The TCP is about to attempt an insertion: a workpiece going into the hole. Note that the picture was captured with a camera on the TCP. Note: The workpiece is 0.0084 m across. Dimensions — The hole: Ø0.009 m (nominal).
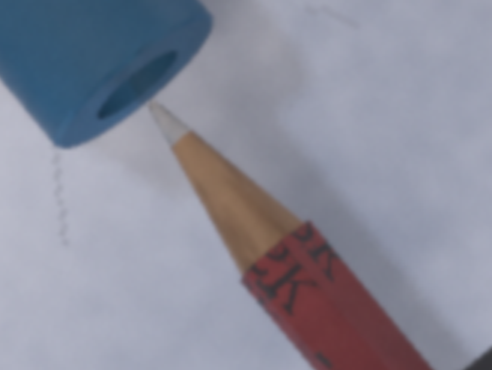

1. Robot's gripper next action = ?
It's lined up and straight, so guide it straight in.

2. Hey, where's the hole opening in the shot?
(137, 85)

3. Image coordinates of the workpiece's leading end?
(151, 102)

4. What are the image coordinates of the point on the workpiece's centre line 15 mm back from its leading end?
(263, 237)

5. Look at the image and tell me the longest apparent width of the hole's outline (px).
103 px

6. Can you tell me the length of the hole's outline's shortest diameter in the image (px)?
22 px

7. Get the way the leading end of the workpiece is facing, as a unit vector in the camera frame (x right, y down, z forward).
[-0.64, -0.77, -0.06]

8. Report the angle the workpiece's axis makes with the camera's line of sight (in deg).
79°

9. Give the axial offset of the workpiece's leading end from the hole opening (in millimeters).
1.9 mm

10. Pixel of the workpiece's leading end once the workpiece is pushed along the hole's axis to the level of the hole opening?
(136, 85)
